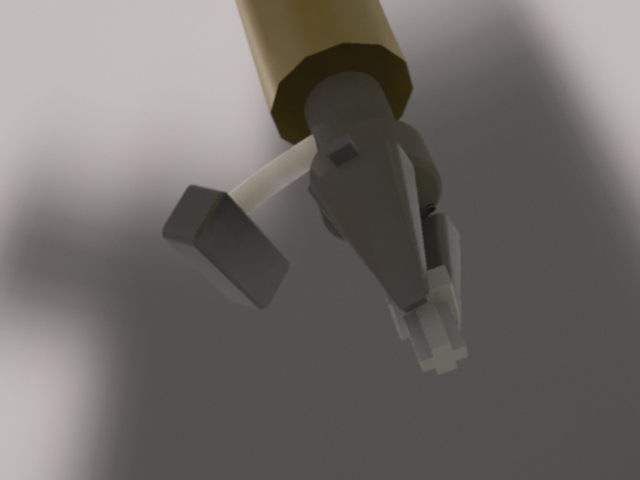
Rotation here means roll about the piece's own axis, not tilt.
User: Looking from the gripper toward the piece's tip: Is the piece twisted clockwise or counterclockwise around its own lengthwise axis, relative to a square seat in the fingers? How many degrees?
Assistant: 14° counterclockwise
